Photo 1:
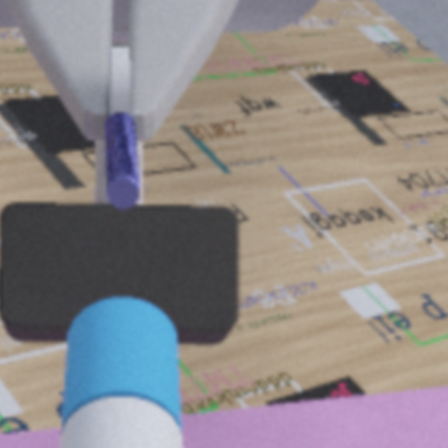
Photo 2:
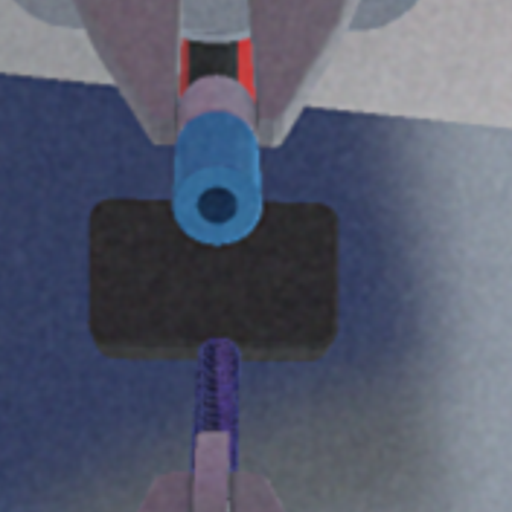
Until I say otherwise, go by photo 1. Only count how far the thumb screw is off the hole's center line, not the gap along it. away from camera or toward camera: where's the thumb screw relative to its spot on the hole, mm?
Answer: away from camera, 2 mm
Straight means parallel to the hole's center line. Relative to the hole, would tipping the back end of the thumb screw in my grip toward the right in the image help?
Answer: Yes
